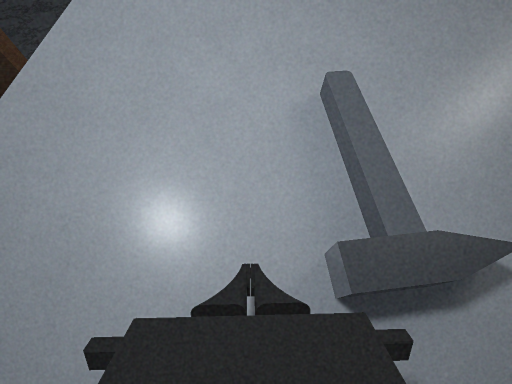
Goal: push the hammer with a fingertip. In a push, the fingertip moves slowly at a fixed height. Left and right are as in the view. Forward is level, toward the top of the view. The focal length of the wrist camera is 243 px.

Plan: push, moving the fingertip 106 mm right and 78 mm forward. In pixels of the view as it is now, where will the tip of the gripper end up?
(399, 155)

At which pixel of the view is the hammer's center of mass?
(400, 249)

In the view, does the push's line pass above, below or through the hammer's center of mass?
Above it

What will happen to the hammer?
It slides, and turns clockwise by about 50° (seen from above).

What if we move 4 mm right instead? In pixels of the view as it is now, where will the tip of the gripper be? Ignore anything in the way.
(257, 267)

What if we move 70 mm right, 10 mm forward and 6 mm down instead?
(366, 252)
